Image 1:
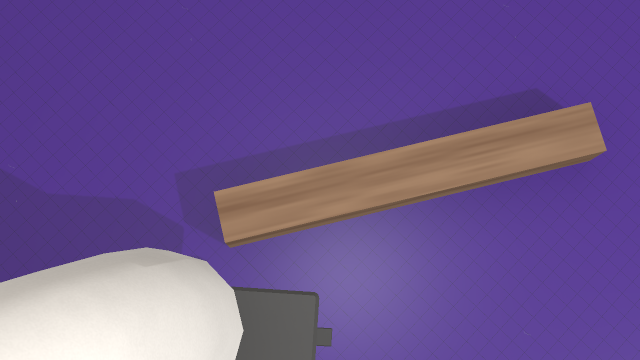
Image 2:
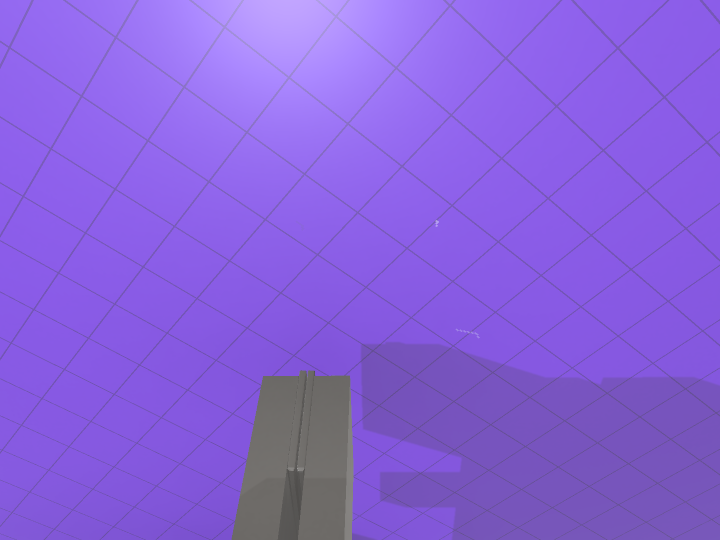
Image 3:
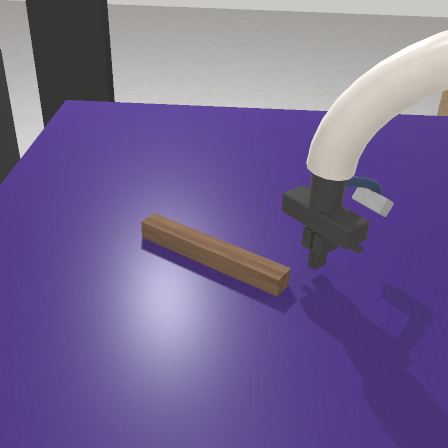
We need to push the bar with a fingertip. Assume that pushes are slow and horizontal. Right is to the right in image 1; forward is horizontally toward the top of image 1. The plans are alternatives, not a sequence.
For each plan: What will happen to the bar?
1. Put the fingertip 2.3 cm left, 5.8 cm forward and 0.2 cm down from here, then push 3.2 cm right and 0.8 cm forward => It slides along with almost no turn.
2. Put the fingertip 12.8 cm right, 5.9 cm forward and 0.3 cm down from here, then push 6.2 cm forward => It slides, and turns counterclockwise by about 20° (seen from above).
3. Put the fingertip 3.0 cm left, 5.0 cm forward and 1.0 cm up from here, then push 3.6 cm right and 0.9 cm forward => It slides along with almost no turn.
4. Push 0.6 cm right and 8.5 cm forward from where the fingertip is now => It slides, and turns clockwise by about 15° (seen from above).
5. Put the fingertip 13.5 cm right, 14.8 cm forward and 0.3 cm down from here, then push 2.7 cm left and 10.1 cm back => It slides, and turns clockwise by about 25° (seen from above).
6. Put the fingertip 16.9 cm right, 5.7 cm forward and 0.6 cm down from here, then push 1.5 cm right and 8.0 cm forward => It slides, and turns counterclockwise by about 25° (seen from above).
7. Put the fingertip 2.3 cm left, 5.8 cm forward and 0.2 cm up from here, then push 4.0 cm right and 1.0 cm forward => It slides along with almost no turn.
